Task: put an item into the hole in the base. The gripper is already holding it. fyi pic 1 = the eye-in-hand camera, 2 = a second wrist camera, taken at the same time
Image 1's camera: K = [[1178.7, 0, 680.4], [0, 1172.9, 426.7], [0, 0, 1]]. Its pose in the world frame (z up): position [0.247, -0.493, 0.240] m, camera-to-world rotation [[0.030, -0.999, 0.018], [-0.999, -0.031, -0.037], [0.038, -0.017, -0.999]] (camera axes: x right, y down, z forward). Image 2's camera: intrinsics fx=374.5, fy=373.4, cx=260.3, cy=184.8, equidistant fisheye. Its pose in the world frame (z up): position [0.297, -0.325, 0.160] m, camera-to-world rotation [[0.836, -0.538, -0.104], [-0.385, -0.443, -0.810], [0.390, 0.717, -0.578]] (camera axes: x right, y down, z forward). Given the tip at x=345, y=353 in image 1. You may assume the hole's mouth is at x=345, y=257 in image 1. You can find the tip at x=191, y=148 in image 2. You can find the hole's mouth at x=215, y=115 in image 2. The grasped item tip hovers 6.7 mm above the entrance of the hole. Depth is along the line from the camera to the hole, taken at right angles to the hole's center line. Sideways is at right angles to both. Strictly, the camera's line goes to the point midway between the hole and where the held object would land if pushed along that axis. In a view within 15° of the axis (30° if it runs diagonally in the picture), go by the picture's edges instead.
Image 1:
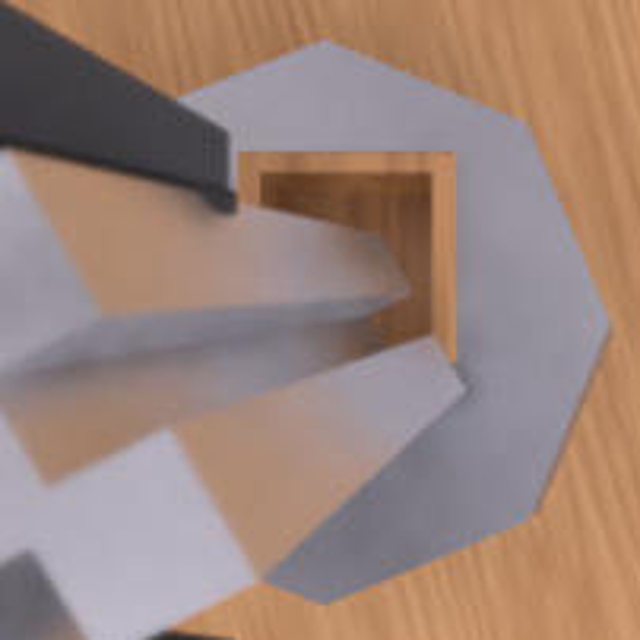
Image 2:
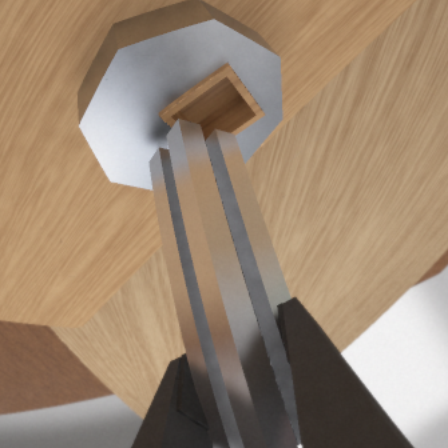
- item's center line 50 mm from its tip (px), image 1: x=268, y=376
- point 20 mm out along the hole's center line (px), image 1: x=315, y=237
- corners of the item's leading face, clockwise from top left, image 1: x=222, y=314, x=381, y=234, x=465, y=390, x=310, y=469
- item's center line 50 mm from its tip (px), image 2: x=215, y=243
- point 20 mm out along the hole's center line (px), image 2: x=230, y=143
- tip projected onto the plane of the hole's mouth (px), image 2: x=187, y=139
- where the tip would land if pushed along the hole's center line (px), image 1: x=354, y=356
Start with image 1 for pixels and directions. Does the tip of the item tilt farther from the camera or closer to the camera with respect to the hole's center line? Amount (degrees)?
farther, 6 degrees
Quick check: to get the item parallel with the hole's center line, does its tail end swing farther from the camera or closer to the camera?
farther
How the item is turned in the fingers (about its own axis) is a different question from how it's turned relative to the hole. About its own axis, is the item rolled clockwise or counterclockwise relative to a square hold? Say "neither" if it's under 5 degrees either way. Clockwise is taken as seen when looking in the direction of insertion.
counterclockwise
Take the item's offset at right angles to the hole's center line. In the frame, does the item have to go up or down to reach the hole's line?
It has to go up in the frame.
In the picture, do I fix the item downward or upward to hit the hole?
Fix it upward in the picture.
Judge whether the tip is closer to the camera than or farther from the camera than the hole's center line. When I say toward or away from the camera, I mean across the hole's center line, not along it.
closer
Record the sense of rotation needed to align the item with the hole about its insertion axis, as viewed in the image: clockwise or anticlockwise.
clockwise
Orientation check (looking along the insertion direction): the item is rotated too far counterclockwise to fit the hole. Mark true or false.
True
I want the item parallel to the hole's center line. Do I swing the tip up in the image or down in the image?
down
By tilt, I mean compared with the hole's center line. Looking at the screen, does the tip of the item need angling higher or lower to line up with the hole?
Lower
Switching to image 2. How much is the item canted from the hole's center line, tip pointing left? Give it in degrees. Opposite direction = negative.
-7
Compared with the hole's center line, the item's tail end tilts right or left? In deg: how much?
left, 7 degrees
